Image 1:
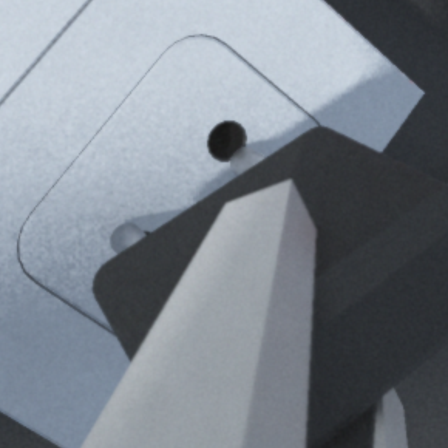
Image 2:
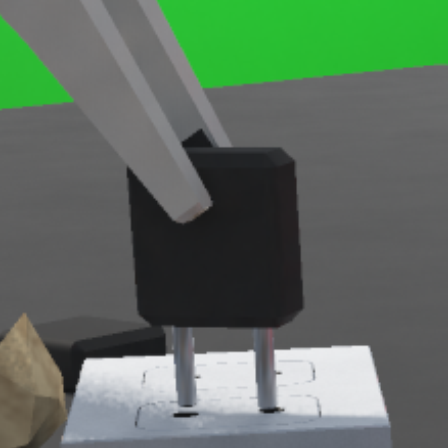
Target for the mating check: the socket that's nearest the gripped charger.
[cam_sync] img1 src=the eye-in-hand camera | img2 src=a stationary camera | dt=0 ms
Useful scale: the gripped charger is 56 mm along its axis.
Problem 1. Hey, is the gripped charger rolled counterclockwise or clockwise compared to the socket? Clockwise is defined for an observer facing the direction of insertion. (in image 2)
Clockwise
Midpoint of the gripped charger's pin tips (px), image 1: (185, 198)
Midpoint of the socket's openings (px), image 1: (184, 195)
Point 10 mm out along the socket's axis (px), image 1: (207, 214)
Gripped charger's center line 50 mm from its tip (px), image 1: (337, 325)
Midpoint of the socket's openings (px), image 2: (228, 412)
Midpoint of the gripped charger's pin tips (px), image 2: (227, 406)
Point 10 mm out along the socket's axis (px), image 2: (225, 367)
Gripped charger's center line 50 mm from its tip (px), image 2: (211, 179)
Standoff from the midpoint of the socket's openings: 0.001 m
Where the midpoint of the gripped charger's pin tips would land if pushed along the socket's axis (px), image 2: (227, 412)
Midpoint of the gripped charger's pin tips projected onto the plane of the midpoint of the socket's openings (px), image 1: (183, 196)
